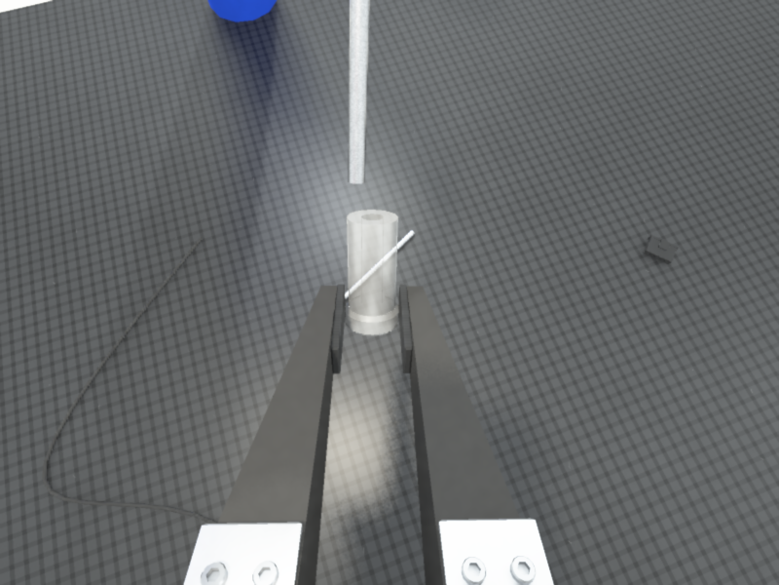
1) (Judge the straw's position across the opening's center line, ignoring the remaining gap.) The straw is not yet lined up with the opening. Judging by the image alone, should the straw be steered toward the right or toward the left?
Toward the right
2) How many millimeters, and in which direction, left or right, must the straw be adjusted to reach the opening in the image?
5 mm, right
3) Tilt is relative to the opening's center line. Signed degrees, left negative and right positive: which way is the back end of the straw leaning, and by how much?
+2°
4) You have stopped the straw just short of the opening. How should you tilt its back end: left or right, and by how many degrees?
Left, 2°
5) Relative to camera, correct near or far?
Near
